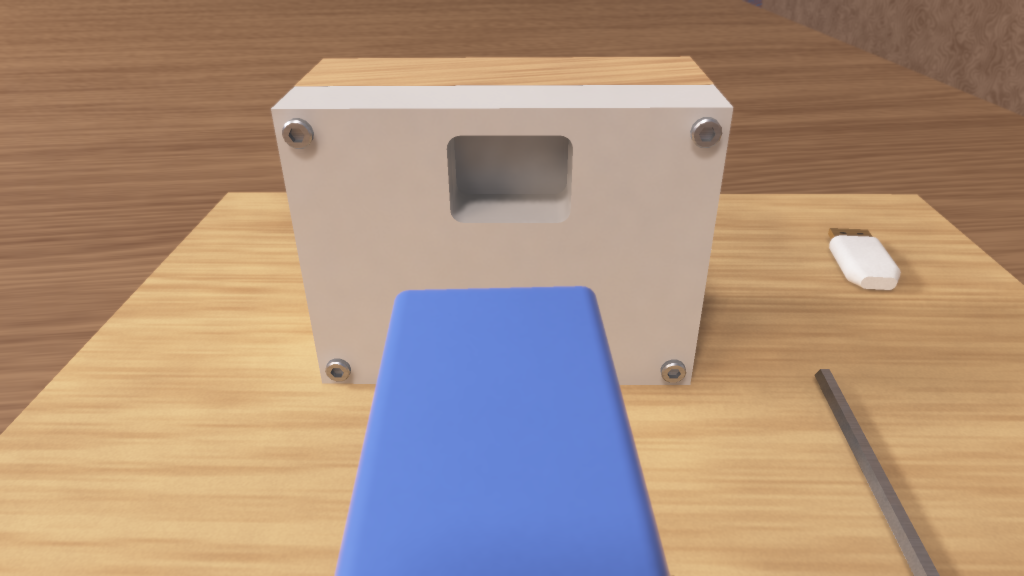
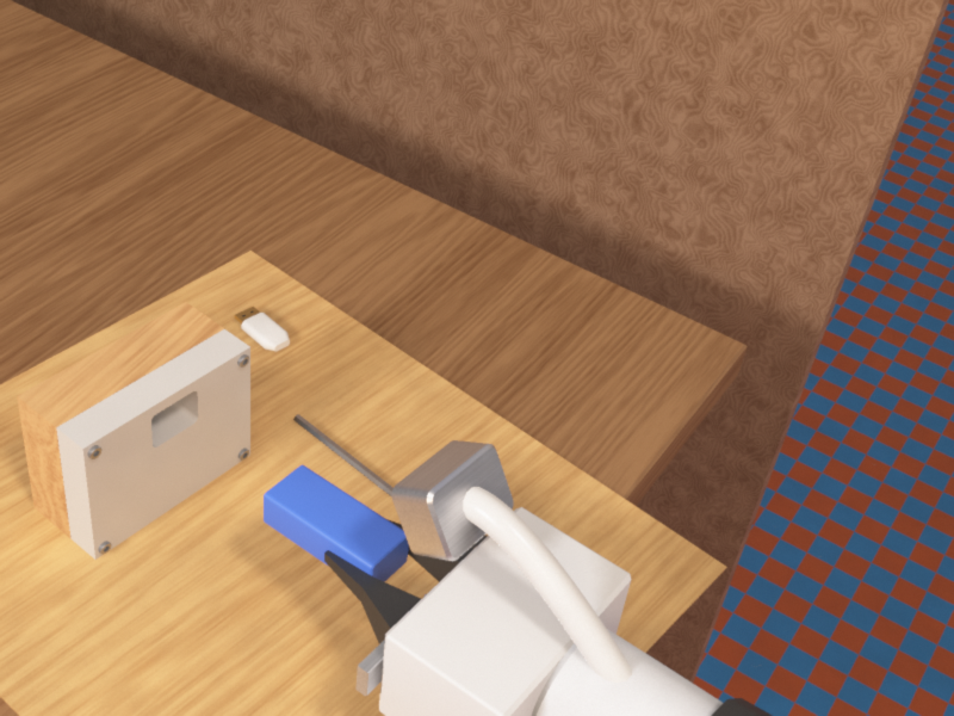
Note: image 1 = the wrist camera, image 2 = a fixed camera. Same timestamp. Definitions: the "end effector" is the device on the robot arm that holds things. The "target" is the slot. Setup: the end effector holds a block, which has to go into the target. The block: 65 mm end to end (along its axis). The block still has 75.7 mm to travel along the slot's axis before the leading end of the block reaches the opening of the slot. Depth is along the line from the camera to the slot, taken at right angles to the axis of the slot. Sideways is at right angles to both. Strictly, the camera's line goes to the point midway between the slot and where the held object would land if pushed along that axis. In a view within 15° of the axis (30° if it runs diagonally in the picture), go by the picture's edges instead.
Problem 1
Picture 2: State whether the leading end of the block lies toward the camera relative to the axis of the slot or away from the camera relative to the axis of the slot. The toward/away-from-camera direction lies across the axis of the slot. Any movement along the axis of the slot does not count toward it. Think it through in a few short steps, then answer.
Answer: Picture 2: leading end at (282, 492), slot at (175, 419)
Picture 1: leading end at (496, 346), slot at (510, 180)
Let g be the gap along the axis, d the offset away from picture 2's camera, and s the offset downward in picture 2
s ≈ -2.9 mm
In picture 2 it looks 60.0 mm out along the axis: 0.83 g + 0.56 d = 60.0
In picture 1 it looks -0.7 mm across the axis (right is positive): 0.59 d - 0.81 s = -0.7
Solving: g = 75.8 mm, d = -5.2 mm
Answer: Toward

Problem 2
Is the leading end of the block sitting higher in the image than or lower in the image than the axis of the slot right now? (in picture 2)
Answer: Higher

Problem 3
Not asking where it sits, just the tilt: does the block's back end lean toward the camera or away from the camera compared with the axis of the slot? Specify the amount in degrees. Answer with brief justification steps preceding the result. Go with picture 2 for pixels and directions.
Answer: If it were straight, the block would be seen about 62° from end-on
It's seen about 63° from end-on
Its back end leans 63 - 62 = 1° away from the camera, so its leading end points toward the camera
Answer: Away, 1°

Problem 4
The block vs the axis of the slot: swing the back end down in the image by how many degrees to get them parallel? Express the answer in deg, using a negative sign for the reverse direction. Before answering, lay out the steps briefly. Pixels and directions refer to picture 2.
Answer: Leading end at (282, 492)
50 mm back along its center line: (364, 547)
If it were straight, that would be at (361, 551)
The difference has a component of 5.4 px up in the image
At about 2.25 px/mm, that's 5.4 / 2.25 = 2.4 mm
Its back end leans asin(2.4 / 50) = 3° that way, so its leading end points down in the image
Answer: +3
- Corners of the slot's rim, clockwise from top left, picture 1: (445, 135), (573, 135), (570, 222), (451, 222)
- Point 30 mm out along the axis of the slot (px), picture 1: (507, 237)
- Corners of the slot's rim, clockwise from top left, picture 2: (150, 417), (197, 388), (198, 420), (152, 449)
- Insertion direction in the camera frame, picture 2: [-0.77, -0.49, 0.42]
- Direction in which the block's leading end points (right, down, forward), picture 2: [-0.80, -0.45, 0.40]
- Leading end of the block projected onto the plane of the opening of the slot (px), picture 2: (174, 410)
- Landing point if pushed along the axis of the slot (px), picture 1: (508, 156)
